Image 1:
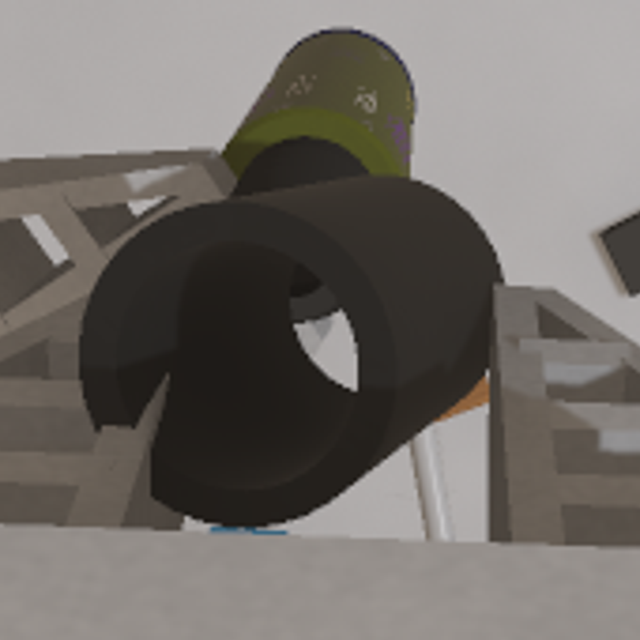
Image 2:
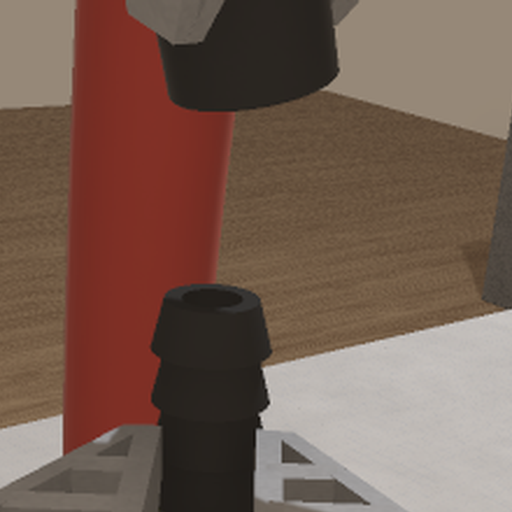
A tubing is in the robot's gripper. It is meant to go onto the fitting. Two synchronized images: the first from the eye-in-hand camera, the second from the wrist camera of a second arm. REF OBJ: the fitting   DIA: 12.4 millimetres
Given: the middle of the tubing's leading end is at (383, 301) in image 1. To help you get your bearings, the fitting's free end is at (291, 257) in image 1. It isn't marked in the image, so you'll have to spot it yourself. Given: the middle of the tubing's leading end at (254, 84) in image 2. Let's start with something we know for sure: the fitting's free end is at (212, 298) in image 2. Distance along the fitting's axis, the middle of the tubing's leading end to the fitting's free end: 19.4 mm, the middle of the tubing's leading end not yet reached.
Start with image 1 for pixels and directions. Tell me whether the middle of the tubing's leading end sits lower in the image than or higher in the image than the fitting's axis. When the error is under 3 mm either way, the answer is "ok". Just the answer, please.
ok
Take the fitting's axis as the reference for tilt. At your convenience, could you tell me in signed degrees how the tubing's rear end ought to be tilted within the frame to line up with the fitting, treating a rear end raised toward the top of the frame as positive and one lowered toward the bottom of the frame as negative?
-6°
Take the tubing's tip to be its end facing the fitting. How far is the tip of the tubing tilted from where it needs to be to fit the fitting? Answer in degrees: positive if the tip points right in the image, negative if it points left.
+11°
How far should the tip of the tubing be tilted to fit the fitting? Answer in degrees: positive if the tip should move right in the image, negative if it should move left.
-11°
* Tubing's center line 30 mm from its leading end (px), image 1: (258, 357)
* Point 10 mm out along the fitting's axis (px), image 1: (282, 283)
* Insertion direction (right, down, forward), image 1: [-0.06, -0.32, 0.95]
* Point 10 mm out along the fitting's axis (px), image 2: (214, 196)
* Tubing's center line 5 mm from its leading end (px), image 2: (245, 30)
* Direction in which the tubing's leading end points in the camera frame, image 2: [0.13, 0.80, 0.59]
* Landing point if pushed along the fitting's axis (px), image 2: (247, 280)
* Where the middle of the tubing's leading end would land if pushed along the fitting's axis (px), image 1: (388, 248)
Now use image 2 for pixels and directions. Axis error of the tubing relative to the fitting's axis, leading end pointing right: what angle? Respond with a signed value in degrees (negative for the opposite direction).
11
